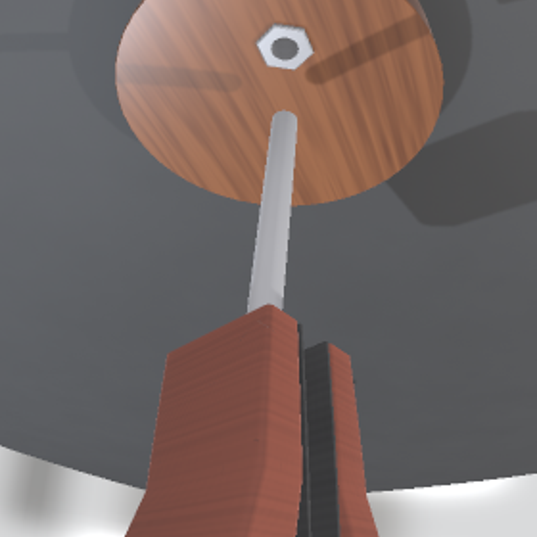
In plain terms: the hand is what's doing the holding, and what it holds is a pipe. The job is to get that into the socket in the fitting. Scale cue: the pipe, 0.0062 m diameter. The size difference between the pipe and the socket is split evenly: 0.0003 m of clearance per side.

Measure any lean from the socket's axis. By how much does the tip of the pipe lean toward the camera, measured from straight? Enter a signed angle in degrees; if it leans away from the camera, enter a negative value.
-1.6°
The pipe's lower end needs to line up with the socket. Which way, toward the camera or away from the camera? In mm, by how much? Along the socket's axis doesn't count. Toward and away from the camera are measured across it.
toward, 14 mm
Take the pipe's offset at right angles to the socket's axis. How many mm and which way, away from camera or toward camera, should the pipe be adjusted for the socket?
14 mm toward the camera.
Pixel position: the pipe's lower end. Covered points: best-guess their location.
(284, 120)
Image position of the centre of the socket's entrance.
(284, 48)
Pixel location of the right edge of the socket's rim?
(298, 50)
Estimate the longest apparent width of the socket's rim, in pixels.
28 px
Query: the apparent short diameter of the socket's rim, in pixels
23 px
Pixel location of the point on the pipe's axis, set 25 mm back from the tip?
(277, 190)
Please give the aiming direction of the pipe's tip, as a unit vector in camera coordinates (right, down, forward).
[0.10, -0.88, 0.46]
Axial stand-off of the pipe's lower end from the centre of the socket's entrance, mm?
12 mm
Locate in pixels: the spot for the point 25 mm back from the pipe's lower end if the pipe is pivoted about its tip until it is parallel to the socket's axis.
(278, 192)
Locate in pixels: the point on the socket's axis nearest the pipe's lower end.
(282, 75)
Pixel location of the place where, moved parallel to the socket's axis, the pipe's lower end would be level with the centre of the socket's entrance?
(287, 92)
